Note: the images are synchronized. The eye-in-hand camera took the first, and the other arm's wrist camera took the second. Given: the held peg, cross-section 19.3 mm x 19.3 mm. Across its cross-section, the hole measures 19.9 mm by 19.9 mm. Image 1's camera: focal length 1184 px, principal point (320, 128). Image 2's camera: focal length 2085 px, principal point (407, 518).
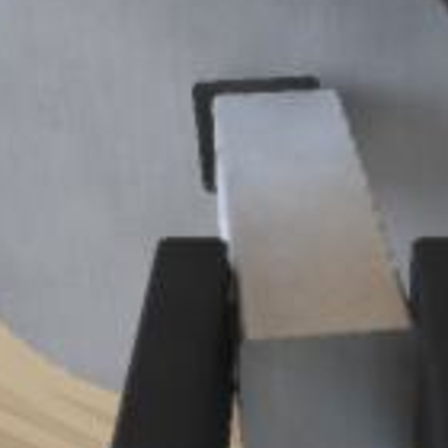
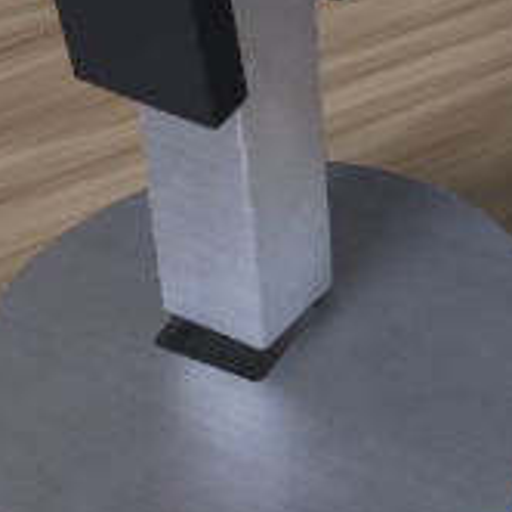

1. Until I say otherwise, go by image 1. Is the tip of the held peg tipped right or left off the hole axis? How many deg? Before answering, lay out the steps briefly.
Tip at (277, 148)
50 mm back along its center line: (316, 339)
If it were straight, that would be at (263, 344)
The difference has a component of 52.1 px right
At about 8.47 px/mm, that's 52.1 / 8.47 = 6.2 mm
Its tail end leans asin(6.2 / 50) = 7° that way, so its tip points left
Answer: Left, 7 degrees
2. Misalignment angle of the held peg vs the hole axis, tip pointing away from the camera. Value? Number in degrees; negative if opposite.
1
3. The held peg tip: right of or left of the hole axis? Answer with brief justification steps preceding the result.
Tip at (277, 148), hole at (260, 136)
Gap along the axis ≈ 3.4 mm
Pushed straight in, it lands at (277, 138)
Its miss has a component of 18.0 px right
Scale that way ≈ 6.33 px/mm
Offset = 18.0 / 6.33 = 2.8 mm
Answer: Right
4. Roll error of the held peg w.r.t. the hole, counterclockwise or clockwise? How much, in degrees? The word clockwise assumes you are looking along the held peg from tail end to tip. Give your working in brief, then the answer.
Across its tip, its midline runs from (215, 152) to (338, 145)
Matched to the hole, that would run from (215, 155) to (338, 142)
So it's rolled about 3° clockwise
Answer: Clockwise, 3 degrees
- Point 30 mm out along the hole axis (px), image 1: (250, 236)
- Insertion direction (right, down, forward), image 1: [0.00, -0.45, 0.89]
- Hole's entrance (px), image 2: (238, 320)
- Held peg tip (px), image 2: (248, 293)
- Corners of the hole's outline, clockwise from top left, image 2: (218, 258), (326, 296), (260, 384), (150, 343)
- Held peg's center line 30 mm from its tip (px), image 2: (232, 130)
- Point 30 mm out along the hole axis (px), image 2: (208, 174)
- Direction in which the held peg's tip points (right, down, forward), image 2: [0.02, 0.70, 0.71]
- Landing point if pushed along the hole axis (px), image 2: (251, 309)
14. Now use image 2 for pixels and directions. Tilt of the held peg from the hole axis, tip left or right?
Left
